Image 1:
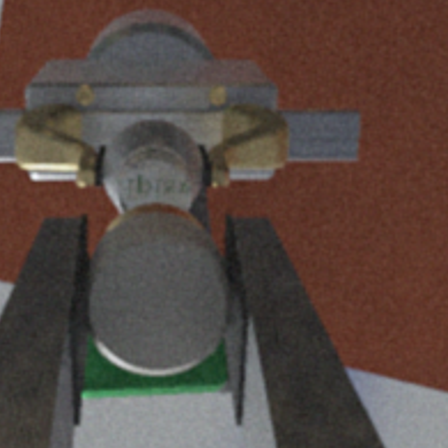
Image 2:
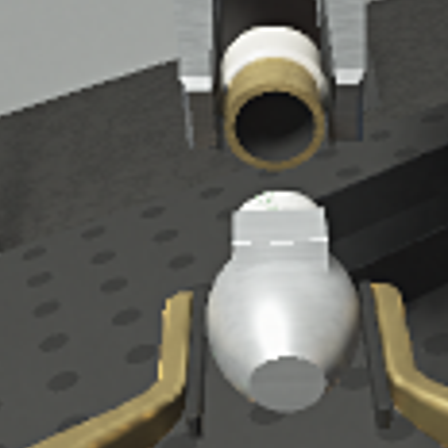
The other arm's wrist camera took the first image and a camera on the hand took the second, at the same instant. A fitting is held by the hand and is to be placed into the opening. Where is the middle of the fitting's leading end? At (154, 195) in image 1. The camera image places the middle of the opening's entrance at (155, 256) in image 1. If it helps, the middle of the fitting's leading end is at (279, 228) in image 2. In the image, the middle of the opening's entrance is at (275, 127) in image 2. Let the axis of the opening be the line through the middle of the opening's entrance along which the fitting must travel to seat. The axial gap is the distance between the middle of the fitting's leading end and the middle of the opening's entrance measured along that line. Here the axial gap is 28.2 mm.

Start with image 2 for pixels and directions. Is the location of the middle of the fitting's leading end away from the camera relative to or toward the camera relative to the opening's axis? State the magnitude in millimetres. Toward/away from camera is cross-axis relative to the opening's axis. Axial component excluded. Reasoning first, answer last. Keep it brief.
Leading end at (279, 228), opening at (275, 127)
Gap along the axis ≈ 28.2 mm
Pushed straight in, it lands at (275, 141)
Its miss has a component of 14.7 px away from the camera
Scale that way ≈ 4.86 px/mm
Offset = 14.7 / 4.86 = 3.0 mm
So: Away, 3.0 mm
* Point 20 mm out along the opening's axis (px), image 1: (154, 222)
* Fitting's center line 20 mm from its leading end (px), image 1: (153, 172)
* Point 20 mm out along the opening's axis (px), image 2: (277, 184)
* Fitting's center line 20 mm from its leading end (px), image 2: (283, 308)
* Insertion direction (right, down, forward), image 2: [-0.03, -0.54, 0.84]
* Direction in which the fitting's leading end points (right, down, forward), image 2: [-0.03, -0.54, 0.84]
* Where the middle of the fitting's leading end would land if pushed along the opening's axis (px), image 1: (155, 238)
